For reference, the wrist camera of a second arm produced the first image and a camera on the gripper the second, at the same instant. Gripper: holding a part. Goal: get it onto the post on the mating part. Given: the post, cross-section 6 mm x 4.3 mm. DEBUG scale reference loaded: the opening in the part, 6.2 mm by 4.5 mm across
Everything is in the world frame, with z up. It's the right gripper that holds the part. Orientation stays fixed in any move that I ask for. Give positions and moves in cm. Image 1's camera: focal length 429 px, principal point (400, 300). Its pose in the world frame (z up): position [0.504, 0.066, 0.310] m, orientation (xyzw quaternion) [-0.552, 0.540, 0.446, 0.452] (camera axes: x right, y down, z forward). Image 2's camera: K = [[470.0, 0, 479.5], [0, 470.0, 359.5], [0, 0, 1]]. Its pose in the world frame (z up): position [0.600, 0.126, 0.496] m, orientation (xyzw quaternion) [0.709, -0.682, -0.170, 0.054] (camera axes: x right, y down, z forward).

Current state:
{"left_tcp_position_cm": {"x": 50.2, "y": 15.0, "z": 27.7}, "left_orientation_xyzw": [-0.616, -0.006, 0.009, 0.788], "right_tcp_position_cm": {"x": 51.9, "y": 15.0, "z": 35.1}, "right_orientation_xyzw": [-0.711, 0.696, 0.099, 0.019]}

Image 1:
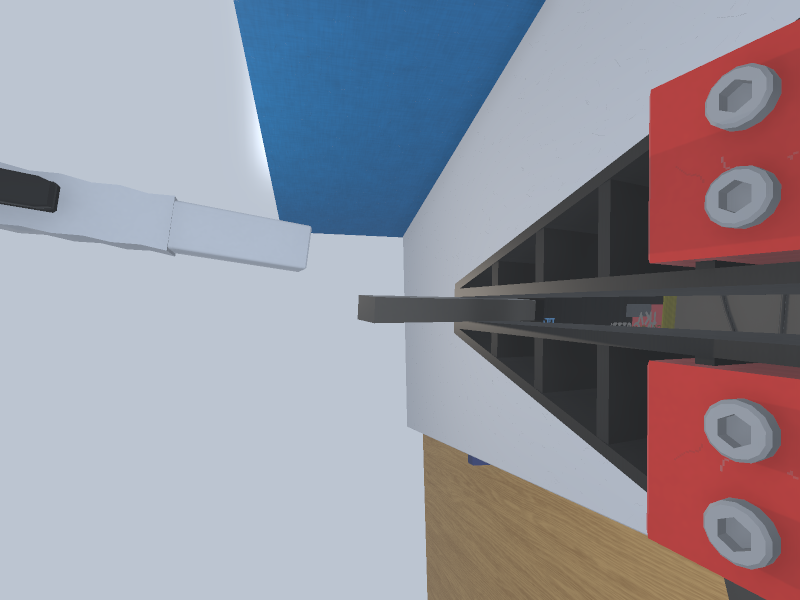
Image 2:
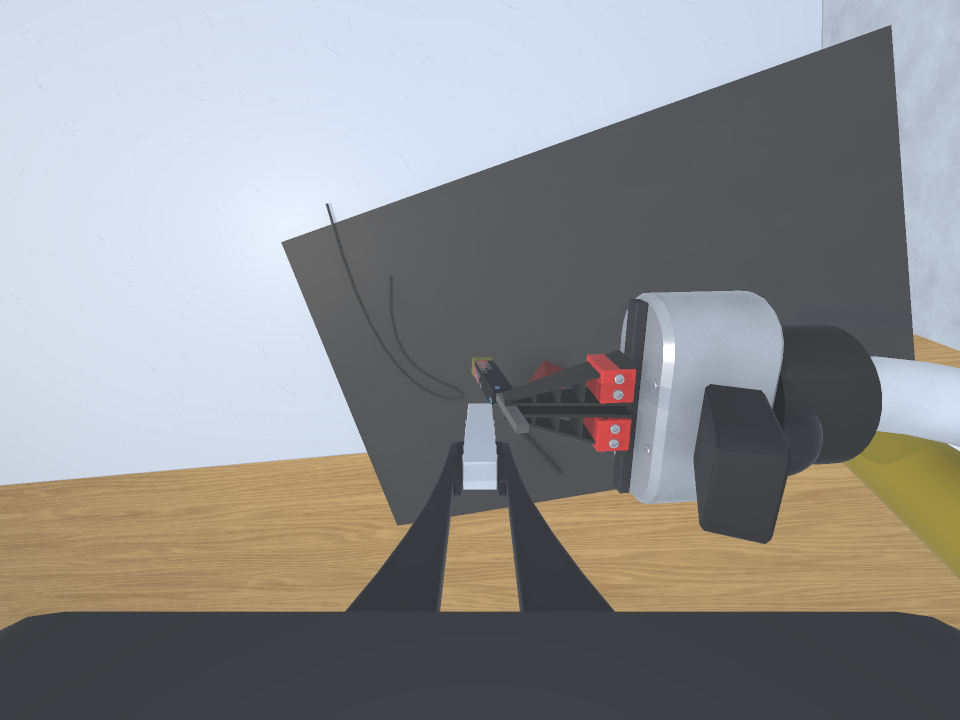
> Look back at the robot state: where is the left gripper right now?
{"x": 50.2, "y": 15.0, "z": 27.7}
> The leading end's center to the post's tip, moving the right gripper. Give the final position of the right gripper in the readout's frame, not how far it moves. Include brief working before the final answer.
Now at {"x": 51.9, "y": 15.0, "z": 35.1}
Move by {"x": -1.1, "y": -1.8, "z": -1.1}
x: 51.9 - 1.1 = 50.8
y: 15.0 - 1.8 = 13.2
z: 35.1 - 1.1 = 34.0
Answer: {"x": 50.8, "y": 13.2, "z": 34.0}
